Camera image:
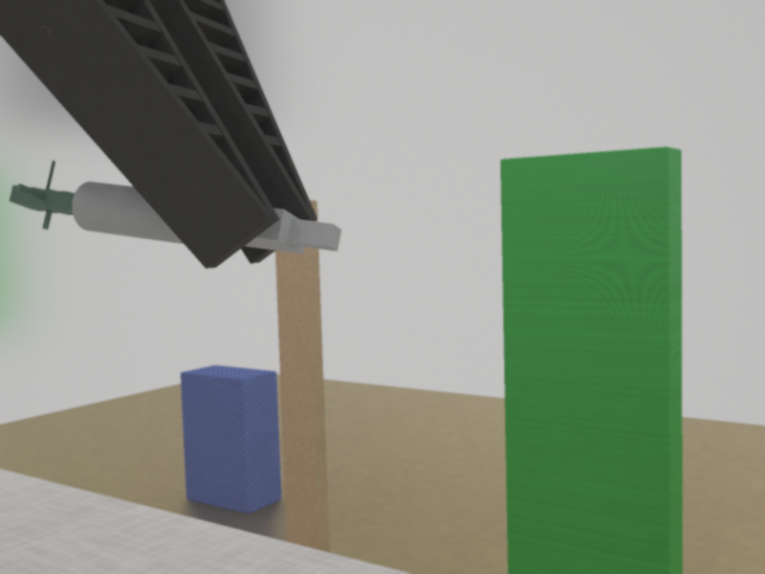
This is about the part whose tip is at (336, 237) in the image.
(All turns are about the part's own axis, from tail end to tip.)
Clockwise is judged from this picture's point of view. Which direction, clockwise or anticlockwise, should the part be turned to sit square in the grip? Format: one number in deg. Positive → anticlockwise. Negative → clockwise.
14

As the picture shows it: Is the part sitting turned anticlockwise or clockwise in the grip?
clockwise
